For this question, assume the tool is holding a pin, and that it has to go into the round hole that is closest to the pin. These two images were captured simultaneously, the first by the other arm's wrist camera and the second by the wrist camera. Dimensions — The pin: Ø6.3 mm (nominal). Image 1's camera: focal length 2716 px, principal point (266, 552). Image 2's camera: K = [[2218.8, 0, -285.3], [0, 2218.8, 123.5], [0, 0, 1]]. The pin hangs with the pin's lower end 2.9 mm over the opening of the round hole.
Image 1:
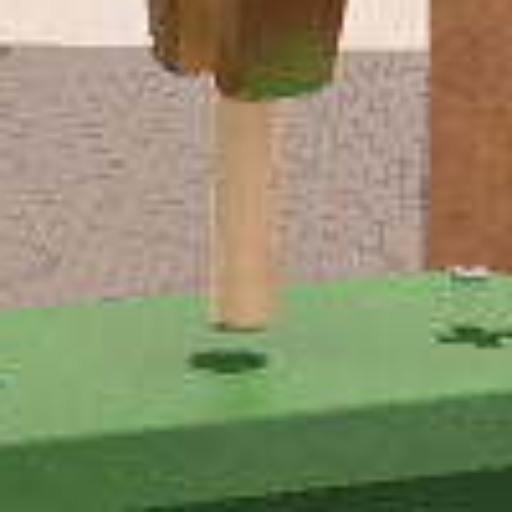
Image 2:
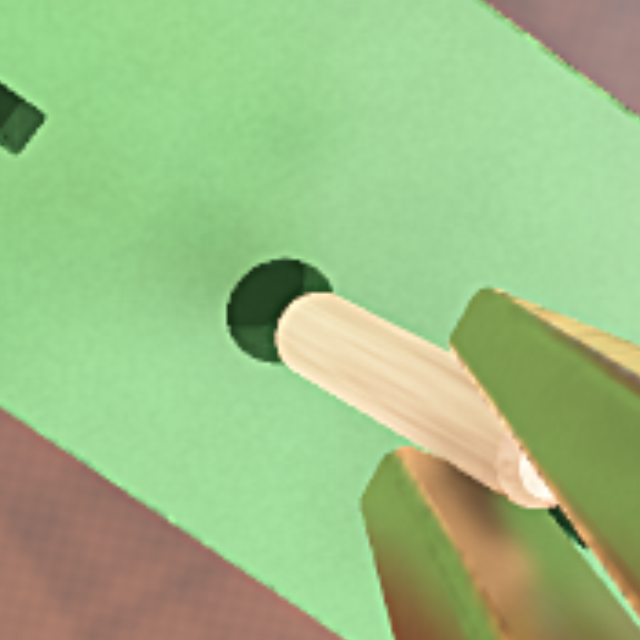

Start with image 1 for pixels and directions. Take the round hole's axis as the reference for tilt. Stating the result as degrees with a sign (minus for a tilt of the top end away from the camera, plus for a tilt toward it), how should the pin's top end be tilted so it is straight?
+10°
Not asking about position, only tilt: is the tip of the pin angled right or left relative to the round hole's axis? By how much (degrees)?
left, 2°
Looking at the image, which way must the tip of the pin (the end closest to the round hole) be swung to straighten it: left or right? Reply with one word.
right
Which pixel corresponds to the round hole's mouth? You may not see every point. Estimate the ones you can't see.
(226, 361)
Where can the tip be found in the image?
(238, 330)
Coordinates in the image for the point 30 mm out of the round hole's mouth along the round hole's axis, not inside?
(226, 61)
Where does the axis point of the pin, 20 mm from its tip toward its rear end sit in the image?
(244, 128)
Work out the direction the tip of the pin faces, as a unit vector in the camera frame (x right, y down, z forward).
[-0.03, 0.98, 0.17]
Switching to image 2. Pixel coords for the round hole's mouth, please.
(281, 311)
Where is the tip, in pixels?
(310, 330)
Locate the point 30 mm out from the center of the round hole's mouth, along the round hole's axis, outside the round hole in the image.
(420, 471)
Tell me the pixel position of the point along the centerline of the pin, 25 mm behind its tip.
(495, 431)
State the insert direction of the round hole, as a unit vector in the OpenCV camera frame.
[-0.04, -0.24, 0.97]
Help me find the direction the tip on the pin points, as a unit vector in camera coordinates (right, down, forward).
[-0.20, -0.16, 0.97]
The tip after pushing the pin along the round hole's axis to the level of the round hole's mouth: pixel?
(299, 317)
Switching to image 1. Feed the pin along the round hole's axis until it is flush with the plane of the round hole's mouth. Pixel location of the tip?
(238, 358)
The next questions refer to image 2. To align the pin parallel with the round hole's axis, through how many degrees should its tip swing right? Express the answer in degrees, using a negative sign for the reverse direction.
+9
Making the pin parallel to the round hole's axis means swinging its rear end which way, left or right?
left
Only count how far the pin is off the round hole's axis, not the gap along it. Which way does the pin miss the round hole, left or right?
right
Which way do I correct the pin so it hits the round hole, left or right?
left
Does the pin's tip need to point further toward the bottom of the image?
No
